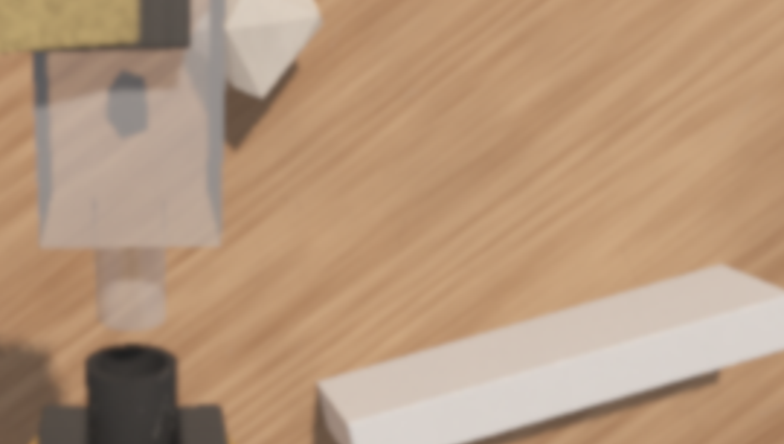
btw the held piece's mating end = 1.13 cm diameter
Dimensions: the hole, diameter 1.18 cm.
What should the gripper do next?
It's lined up and straight, so slide it straight in.
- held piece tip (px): (131, 318)
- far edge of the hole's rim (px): (131, 347)
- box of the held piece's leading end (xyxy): [98, 305, 163, 331]
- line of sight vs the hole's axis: 64.7 deg
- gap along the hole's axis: 8 mm
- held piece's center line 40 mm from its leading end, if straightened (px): (128, 71)
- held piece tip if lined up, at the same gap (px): (131, 318)
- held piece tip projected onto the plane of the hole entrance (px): (131, 362)
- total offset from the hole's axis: 0 mm
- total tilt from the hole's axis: 0.0 deg
